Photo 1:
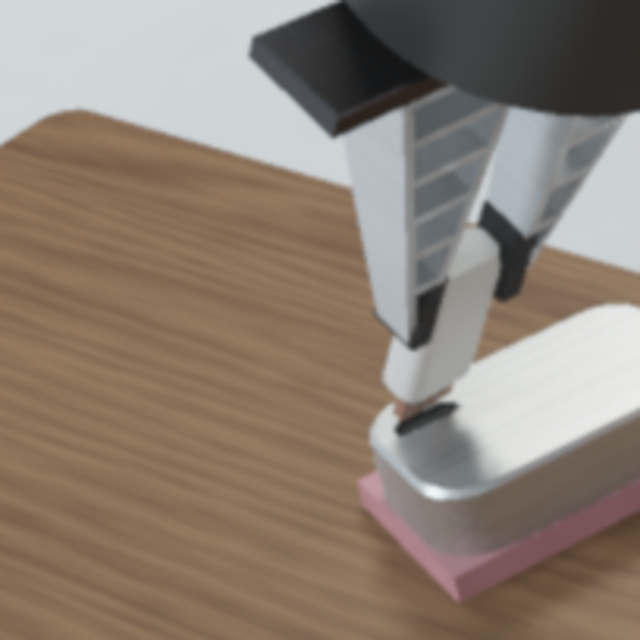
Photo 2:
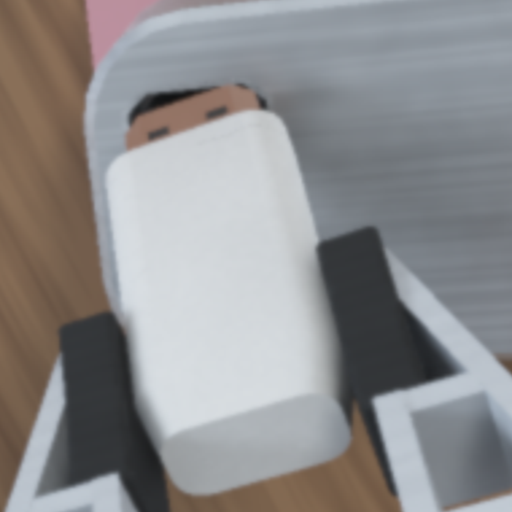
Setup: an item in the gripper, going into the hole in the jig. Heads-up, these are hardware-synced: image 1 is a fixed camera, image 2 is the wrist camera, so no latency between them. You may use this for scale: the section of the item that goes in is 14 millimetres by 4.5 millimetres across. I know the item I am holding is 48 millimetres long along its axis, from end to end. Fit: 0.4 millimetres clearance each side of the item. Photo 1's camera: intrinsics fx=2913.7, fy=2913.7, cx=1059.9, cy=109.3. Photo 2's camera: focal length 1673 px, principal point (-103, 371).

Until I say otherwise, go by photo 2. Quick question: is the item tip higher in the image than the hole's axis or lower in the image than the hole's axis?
higher

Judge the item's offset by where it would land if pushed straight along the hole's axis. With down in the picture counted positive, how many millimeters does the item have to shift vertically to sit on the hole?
1 mm

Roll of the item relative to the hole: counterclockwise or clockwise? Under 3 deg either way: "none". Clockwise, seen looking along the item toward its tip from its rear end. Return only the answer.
counterclockwise

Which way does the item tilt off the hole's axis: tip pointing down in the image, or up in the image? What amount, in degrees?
up, 21 deg

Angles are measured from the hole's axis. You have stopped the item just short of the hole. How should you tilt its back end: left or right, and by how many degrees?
Left, 14°

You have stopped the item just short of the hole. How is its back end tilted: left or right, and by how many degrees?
Right, 14°
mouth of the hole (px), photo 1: (425, 416)
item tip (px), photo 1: (419, 401)
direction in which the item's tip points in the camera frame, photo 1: [-0.32, 0.69, 0.65]
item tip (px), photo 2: (189, 115)
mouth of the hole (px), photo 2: (196, 112)
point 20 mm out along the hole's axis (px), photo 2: (173, 161)
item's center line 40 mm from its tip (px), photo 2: (242, 381)
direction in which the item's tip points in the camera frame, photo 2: [0.01, -0.69, 0.72]
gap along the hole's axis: 4 mm
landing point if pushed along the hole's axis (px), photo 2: (193, 106)
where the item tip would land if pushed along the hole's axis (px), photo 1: (422, 416)
